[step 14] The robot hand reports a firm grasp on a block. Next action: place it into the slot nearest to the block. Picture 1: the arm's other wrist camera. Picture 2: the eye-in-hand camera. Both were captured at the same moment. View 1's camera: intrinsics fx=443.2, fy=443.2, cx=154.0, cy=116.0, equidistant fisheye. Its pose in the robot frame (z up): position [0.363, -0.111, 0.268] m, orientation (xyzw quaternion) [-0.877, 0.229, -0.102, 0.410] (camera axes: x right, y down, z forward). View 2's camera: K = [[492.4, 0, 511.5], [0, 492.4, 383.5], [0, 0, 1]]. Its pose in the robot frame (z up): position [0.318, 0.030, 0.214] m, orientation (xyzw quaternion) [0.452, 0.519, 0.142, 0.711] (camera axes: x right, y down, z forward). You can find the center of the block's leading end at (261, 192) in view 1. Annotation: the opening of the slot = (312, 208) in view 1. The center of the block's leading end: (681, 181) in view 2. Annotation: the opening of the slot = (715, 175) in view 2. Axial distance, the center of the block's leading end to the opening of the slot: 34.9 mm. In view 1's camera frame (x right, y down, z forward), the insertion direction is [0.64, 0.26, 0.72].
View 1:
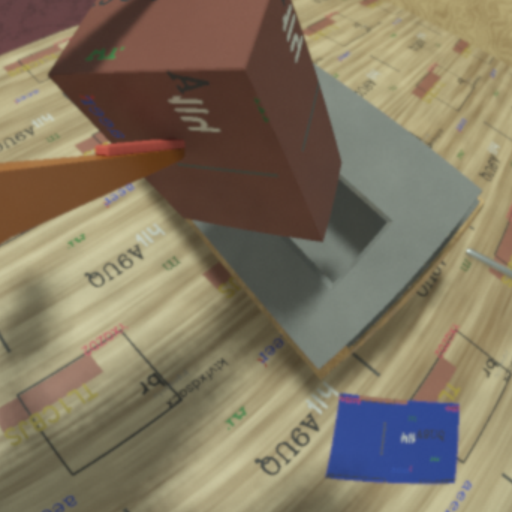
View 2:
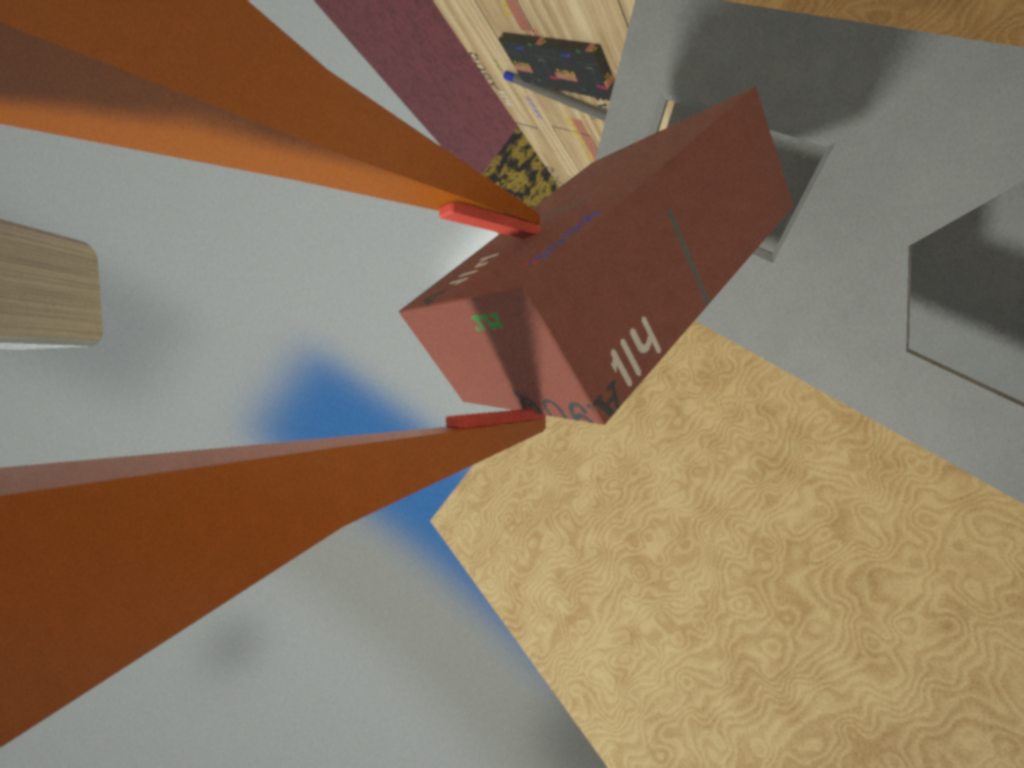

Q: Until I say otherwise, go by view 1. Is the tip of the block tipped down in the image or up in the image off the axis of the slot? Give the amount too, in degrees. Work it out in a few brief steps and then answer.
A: Tip at (261, 192)
50 mm back along its center line: (210, 110)
If it were straight, that would be at (179, 170)
The difference has a component of 66.8 px up in the image
At about 3.6 px/mm, that's 66.8 / 3.6 = 18.6 mm
Its rear end leans asin(18.6 / 50) = 22° that way, so its tip points down in the image
Answer: down, 22°

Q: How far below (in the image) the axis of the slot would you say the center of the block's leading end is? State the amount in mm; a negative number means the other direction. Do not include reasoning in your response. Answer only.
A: -0.9

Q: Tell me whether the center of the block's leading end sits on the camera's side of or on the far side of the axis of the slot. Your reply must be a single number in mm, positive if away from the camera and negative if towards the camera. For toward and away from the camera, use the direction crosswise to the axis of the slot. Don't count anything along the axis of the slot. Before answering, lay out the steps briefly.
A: View 1: tip at (261, 192), slot at (312, 208)
View 2: tip at (681, 181), slot at (715, 175)
Let g be the gap along the axis, d the offset away from view 1's camera, and s the offset downward in view 1
s ≈ -0.9 mm
In view 1 it looks 19.5 mm out along the axis: 0.36 g + 0.93 d + 0.01 s = 19.5
In view 2 it looks 9.1 mm out along the axis: 0.45 g - 0.89 d + 0.05 s = 9.1
Solving: g = 35.0 mm, d = 7.4 mm
Answer: 7.4

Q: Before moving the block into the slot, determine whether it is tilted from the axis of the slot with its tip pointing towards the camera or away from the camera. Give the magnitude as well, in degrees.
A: away, 3°

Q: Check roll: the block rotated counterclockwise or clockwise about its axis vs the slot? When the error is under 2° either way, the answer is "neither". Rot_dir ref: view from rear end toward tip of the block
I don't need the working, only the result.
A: counterclockwise
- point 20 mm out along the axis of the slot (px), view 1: (294, 204)
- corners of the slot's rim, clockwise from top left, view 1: (291, 138), (386, 222), (331, 284), (246, 195)
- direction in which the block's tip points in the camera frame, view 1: [0.46, 0.59, 0.66]
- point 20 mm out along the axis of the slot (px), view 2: (684, 178)
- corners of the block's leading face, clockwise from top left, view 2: (592, 161), (756, 85), (794, 205), (631, 245)
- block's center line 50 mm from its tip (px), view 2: (577, 275)
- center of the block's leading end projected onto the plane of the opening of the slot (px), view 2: (737, 173)
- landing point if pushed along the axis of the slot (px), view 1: (297, 202)
